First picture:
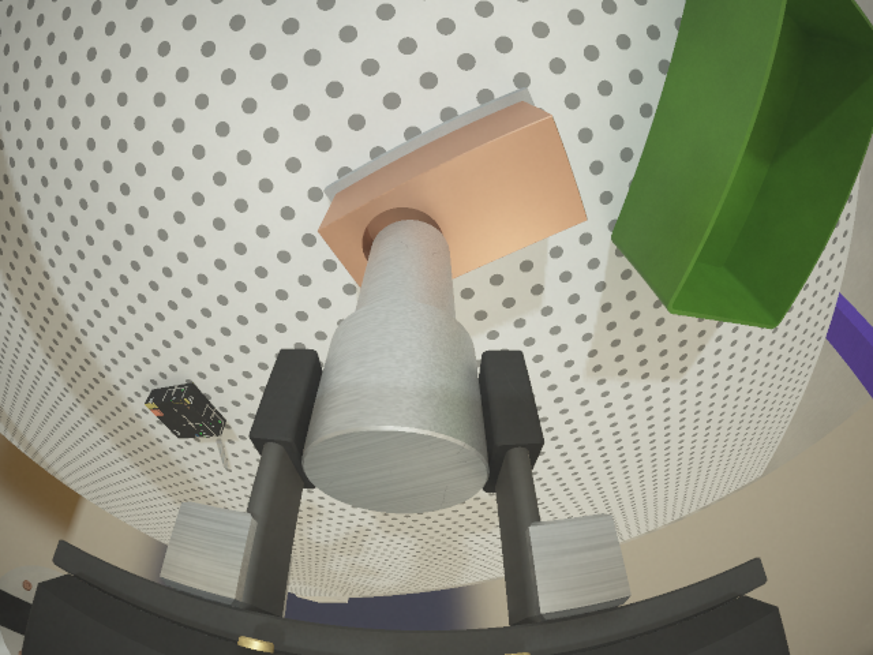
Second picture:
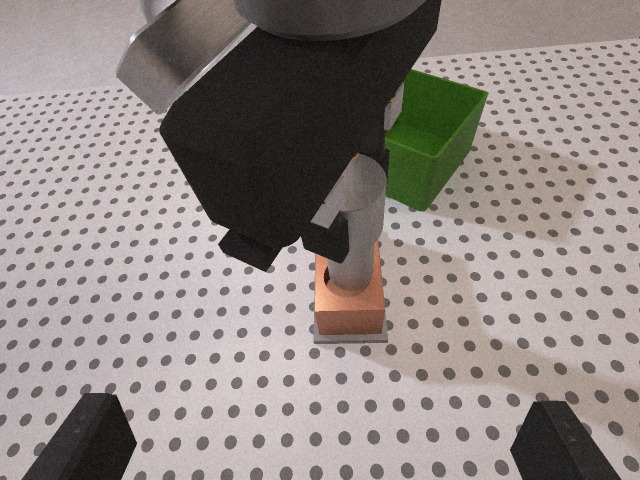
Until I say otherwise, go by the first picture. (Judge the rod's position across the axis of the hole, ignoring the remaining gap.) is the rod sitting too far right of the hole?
yes
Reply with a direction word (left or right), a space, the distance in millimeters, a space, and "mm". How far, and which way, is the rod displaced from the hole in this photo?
right 3 mm
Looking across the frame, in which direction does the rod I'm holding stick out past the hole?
To the right.
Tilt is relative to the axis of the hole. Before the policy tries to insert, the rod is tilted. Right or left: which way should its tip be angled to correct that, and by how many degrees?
Left, 2 degrees
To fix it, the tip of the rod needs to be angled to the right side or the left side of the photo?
It needs to be angled to the left side.
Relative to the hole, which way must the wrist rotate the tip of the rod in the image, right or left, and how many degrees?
Left, 2 degrees
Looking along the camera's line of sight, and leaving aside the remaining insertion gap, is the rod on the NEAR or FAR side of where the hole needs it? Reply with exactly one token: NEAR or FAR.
FAR
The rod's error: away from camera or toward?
Away from the camera.
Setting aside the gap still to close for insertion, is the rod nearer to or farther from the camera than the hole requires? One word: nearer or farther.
farther
